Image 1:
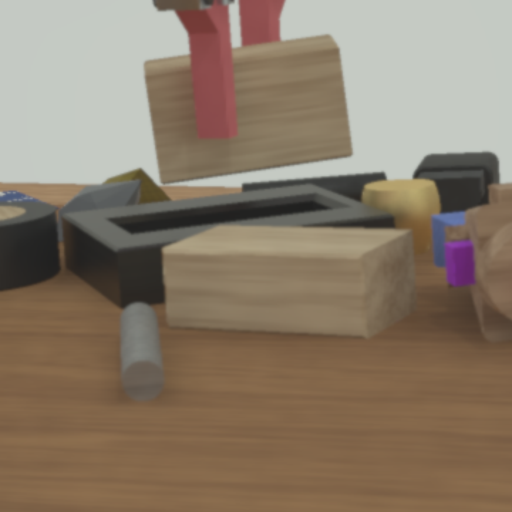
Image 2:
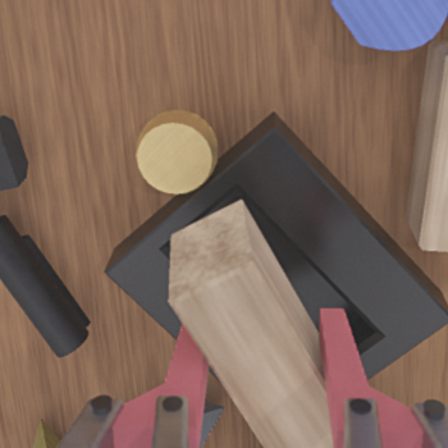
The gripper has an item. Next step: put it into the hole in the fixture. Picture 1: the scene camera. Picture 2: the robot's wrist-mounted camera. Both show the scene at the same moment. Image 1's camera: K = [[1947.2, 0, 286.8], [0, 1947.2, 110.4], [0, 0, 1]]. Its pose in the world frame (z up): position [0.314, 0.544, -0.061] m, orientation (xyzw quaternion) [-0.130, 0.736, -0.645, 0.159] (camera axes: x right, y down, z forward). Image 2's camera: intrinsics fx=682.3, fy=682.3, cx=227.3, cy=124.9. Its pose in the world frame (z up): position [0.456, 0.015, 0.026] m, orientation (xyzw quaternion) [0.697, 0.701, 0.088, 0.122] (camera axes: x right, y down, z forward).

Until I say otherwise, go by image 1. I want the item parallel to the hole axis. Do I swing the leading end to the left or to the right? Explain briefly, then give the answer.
Leading end at (255, 163)
30 mm back along its center line: (241, 66)
If it were straight, that would be at (248, 65)
The difference has a component of 6.9 px to the left
At about 3.33 px/mm, that's 6.9 / 3.33 = 2.1 mm
Its tail end leans asin(2.1 / 30) = 4° that way, so its leading end points to the right
Answer: left
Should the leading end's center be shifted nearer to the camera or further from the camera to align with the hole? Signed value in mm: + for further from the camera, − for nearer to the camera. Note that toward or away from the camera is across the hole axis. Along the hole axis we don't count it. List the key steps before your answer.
Image 1: leading end at (255, 163), hole at (227, 212)
Image 2: leading end at (254, 295), hole at (273, 293)
Let g be the gap along the axis, d the offset away from image 1's camera, and s the offset to the right in image 1
s ≈ 9.2 mm
In image 1 it looks 14.3 mm out along the axis: 0.99 g + 0.17 d = 14.3
In image 2 it looks -5.5 mm across the axis (right is positive): -0.92 d - 0.39 s = -5.5
Solving: g = 14.1 mm, d = 2.1 mm
Answer: -2.1
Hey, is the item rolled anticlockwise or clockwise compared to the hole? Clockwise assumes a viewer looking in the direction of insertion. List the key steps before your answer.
Across its leading end, its midline runs from (163, 177) to (346, 149)
Matched to the hole, that would run from (166, 182) to (340, 145)
So it's rolled about 15° clockwise
Answer: clockwise
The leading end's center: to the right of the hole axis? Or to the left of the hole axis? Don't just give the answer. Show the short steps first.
Leading end at (255, 163), hole at (227, 212)
Gap along the axis ≈ 14.1 mm
Pushed straight in, it lands at (258, 209)
Its miss has a component of 30.5 px to the right
Scale that way ≈ 3.3 px/mm
Offset = 30.5 / 3.3 = 9.2 mm
Answer: right
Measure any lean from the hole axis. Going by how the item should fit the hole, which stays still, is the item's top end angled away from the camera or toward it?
The top end is angled 5 degrees toward the camera.
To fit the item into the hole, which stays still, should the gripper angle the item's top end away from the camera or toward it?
Angle the top end 5 degrees away from the camera.
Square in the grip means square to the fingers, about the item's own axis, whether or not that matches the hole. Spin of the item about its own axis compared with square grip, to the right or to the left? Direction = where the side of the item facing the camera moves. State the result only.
right
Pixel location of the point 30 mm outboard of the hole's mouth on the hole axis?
(220, 114)
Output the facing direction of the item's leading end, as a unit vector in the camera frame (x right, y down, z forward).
[0.13, 0.97, 0.20]
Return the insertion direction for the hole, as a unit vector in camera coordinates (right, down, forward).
[0.07, 0.99, 0.12]
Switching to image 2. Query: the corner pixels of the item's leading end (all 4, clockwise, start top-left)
(176, 234), (239, 202), (326, 352), (267, 380)
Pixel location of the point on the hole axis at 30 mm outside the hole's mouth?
(275, 353)
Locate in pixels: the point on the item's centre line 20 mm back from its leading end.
(261, 338)
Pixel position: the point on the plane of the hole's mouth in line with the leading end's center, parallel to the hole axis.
(254, 271)
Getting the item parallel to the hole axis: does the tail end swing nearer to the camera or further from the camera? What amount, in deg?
2° nearer
